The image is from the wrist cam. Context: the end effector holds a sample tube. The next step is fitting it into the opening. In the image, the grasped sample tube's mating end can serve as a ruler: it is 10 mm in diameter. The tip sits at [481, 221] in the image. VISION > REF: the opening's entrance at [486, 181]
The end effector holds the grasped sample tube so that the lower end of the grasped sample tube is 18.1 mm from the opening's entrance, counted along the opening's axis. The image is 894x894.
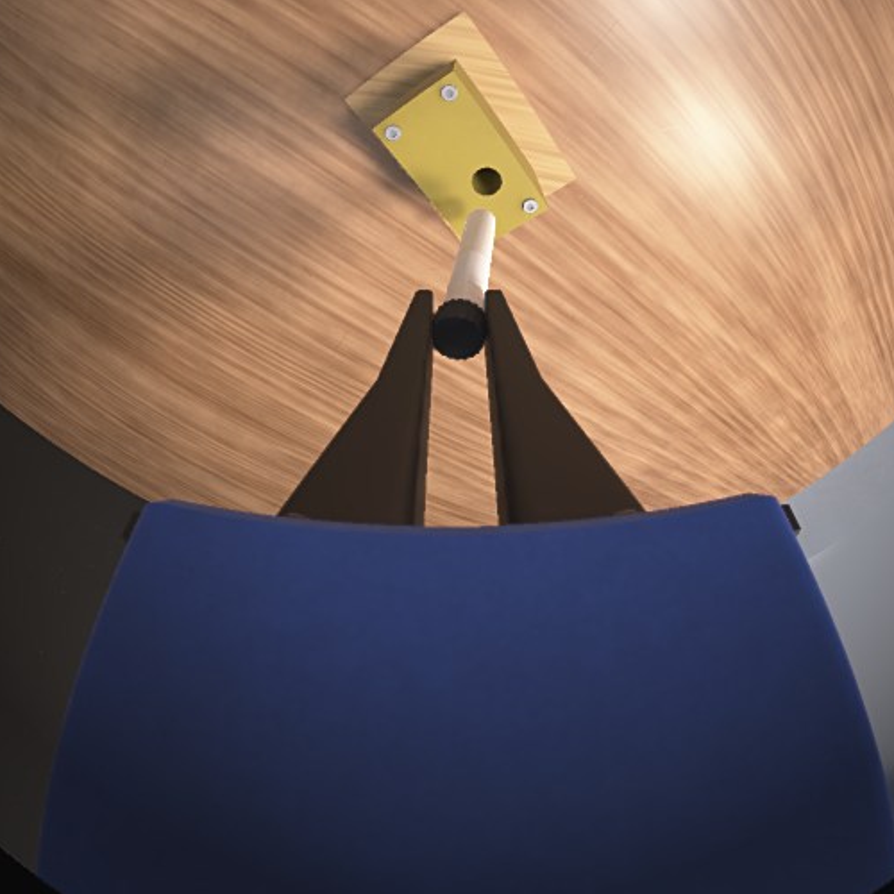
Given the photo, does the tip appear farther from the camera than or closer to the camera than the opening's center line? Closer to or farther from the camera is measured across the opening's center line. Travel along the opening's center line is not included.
Farther
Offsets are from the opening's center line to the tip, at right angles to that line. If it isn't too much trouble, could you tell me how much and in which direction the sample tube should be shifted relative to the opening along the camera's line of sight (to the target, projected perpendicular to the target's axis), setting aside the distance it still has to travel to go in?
7 mm toward the camera
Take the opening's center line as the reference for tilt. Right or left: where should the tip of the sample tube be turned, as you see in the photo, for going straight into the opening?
left
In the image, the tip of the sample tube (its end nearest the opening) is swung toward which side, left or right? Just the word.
right
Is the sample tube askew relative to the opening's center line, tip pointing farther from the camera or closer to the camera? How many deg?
Farther, 3 deg
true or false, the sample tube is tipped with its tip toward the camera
false
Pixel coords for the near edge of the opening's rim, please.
[485, 167]
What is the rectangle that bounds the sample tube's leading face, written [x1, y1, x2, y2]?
[468, 209, 494, 232]
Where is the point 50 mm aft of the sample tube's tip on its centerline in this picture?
[464, 302]
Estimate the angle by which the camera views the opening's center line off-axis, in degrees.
22 deg
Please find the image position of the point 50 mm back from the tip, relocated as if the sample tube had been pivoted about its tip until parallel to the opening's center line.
[487, 310]
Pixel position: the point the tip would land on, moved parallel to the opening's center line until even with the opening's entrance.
[479, 200]
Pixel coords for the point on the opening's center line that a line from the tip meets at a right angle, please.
[489, 201]
